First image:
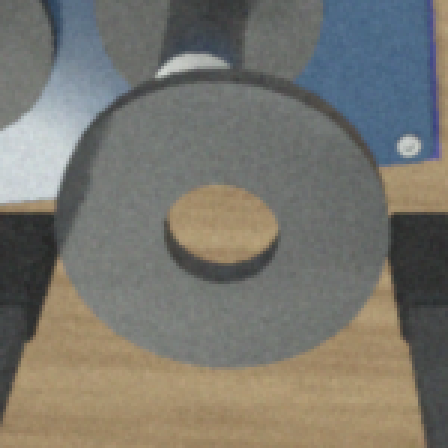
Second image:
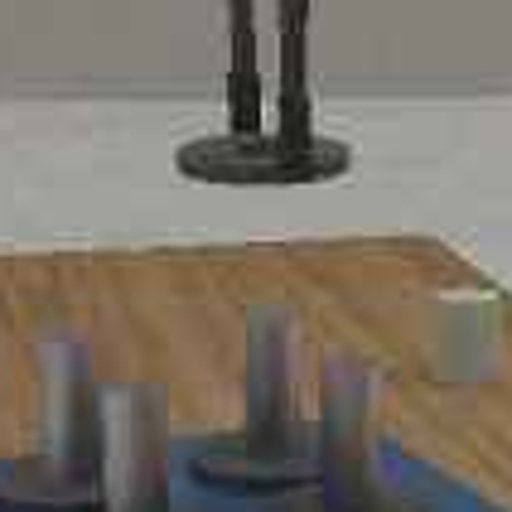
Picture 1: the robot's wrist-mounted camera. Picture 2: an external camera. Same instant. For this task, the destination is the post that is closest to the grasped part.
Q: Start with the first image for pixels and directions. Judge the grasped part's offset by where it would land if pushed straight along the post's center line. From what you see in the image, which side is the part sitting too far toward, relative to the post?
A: The right
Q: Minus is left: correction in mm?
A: -5.6 mm
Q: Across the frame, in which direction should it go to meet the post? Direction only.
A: left
